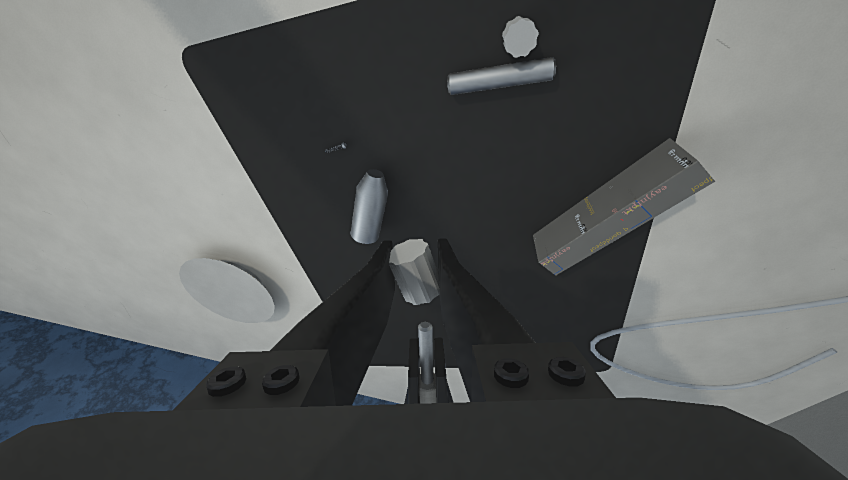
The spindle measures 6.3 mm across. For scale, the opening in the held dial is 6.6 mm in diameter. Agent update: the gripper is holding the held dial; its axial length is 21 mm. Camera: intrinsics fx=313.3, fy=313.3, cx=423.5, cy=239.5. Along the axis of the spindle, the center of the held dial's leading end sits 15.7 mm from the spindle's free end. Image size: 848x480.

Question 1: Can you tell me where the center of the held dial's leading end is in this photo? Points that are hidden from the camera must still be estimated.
(423, 291)

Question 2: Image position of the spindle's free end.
(425, 324)

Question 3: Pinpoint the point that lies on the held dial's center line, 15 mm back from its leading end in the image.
(412, 263)

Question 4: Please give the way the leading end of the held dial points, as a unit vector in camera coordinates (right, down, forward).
[0.32, 0.82, 0.47]

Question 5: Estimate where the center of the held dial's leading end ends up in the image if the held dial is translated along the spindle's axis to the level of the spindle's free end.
(424, 319)

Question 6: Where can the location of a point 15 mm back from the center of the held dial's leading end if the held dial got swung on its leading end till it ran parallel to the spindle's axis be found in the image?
(422, 261)

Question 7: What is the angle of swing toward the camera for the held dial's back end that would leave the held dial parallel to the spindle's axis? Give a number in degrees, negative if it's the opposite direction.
-2

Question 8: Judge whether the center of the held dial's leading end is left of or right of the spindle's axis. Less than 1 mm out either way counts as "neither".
neither

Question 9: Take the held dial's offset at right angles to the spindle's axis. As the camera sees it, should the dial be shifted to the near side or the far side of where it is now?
the near side

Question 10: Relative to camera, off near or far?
Far

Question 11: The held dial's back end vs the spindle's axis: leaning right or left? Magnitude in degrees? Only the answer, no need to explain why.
left, 17°

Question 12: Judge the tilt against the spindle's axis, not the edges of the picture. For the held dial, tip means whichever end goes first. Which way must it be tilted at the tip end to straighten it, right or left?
left

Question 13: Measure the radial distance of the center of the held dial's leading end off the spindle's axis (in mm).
3.7 mm
